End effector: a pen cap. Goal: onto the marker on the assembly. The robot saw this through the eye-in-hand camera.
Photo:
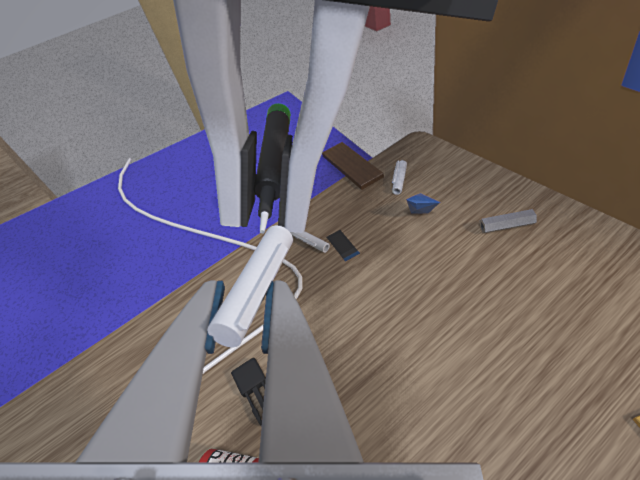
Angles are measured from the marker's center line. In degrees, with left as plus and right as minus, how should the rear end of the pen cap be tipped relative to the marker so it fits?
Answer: -16°
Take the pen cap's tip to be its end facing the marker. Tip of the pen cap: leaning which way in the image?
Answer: Right
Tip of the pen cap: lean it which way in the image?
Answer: Left
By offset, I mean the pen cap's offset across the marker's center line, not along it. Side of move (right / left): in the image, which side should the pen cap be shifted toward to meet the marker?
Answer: Left
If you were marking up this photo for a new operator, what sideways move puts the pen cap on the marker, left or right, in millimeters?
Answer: Left, 6.7 mm
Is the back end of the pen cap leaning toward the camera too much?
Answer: Yes
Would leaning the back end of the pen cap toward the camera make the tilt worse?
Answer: Yes
